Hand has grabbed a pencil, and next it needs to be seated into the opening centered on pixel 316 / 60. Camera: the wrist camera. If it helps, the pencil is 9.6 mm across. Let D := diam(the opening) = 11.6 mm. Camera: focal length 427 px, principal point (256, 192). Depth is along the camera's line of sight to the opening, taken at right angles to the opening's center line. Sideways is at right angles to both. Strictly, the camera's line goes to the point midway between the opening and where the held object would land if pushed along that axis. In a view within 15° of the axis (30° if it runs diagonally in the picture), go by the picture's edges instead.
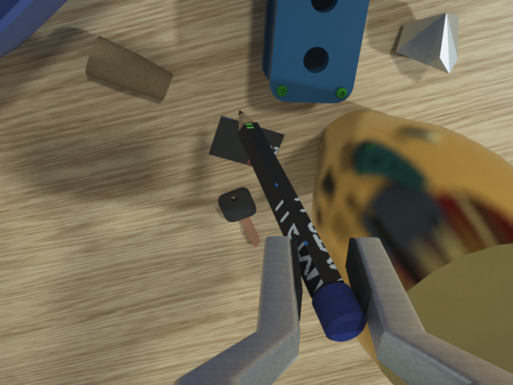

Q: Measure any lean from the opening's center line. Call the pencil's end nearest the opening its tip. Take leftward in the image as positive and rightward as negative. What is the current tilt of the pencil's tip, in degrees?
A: 5°
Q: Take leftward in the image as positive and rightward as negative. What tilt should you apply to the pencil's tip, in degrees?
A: -5°
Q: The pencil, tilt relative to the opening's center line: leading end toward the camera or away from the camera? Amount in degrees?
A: Toward, 10 degrees
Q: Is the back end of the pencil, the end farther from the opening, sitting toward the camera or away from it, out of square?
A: Away from it
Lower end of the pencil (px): (239, 111)
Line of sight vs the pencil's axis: 30 degrees
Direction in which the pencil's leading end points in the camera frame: [-0.25, -0.60, 0.76]
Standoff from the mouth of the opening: 29.8 mm
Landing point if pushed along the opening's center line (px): (235, 88)
